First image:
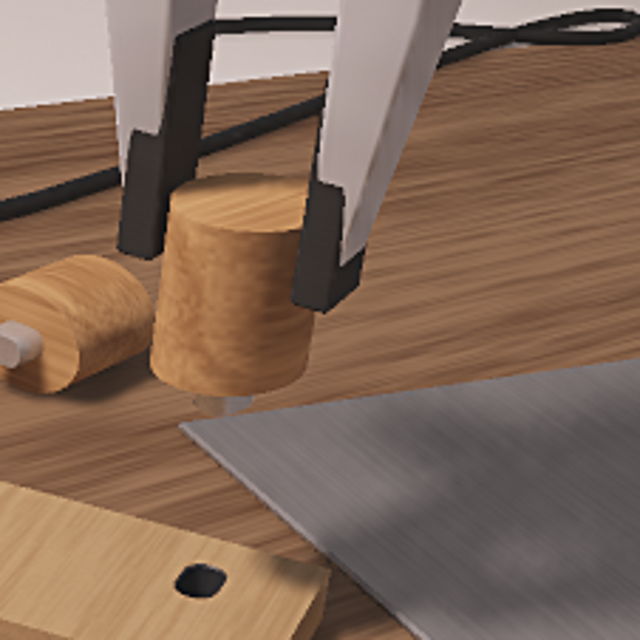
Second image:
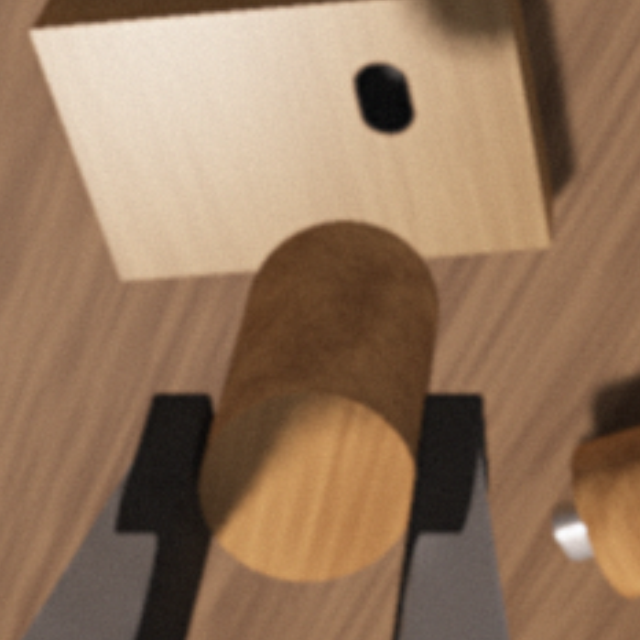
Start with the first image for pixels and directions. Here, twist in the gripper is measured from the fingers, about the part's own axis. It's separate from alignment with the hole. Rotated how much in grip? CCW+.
-16°

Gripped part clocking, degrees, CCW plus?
-16°

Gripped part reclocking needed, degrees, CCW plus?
+16°

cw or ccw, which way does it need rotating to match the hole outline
ccw

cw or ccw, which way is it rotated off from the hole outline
cw

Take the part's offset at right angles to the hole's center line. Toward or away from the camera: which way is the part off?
Toward the camera

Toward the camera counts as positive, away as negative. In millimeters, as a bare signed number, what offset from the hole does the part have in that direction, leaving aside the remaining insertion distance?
1
